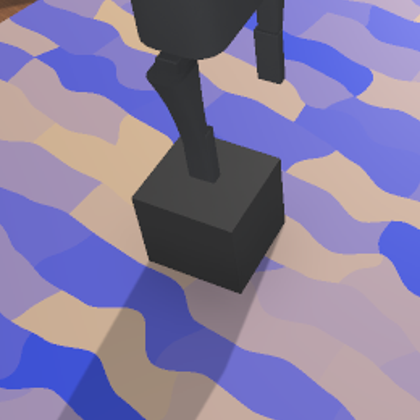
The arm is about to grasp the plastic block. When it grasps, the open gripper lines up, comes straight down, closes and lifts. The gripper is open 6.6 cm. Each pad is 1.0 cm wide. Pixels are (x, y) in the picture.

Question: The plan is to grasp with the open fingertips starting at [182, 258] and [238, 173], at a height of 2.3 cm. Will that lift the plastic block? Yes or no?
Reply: Yes
